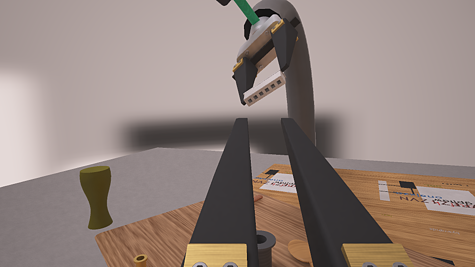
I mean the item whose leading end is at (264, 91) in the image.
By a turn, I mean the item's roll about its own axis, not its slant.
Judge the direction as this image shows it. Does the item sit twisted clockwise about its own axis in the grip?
yes
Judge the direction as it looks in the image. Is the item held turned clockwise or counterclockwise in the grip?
clockwise
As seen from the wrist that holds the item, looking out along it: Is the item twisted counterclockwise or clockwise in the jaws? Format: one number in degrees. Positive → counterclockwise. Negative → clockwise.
8
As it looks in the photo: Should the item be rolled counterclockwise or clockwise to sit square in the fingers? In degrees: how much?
8° counterclockwise
